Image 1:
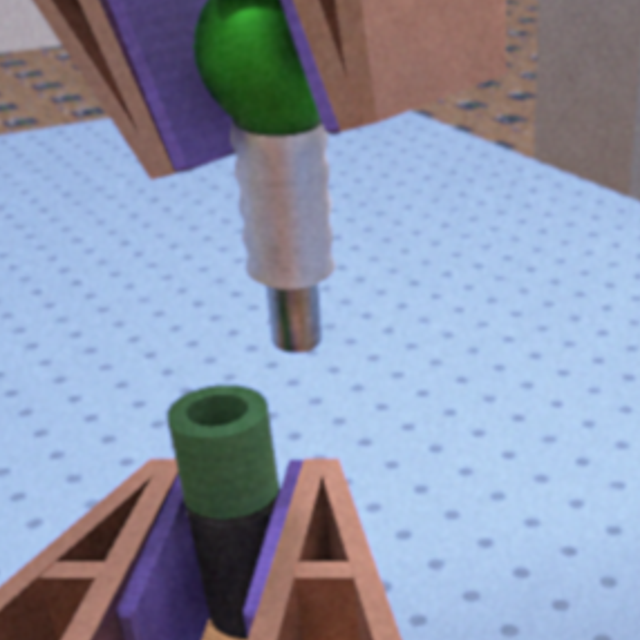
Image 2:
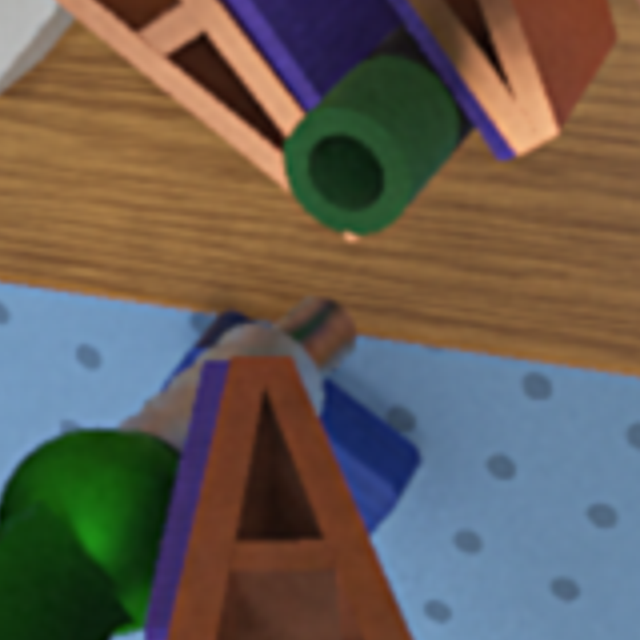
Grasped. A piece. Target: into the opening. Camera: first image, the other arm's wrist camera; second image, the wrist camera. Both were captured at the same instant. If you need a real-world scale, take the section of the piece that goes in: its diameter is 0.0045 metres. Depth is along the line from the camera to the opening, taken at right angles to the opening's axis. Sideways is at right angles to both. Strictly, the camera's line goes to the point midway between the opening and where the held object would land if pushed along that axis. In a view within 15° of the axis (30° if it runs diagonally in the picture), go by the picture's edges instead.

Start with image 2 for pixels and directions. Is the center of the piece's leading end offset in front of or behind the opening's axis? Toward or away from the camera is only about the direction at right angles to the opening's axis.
Behind
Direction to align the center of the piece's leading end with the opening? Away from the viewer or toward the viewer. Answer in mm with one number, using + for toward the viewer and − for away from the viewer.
7.8
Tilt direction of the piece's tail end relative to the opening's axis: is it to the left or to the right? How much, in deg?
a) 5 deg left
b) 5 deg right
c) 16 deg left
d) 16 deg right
a
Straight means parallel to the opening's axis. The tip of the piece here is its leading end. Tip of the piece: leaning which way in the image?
Right
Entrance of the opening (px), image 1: (217, 409)
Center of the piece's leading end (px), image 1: (297, 340)
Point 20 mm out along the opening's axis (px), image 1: (175, 178)
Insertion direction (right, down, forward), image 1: [0.00, 0.80, 0.60]
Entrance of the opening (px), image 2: (345, 173)
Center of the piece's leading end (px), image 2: (326, 327)
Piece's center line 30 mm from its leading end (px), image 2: (42, 585)
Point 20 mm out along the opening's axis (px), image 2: (194, 331)
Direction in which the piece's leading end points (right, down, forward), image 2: [0.43, -0.48, 0.77]
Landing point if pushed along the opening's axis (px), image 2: (343, 307)
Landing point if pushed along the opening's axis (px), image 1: (300, 365)
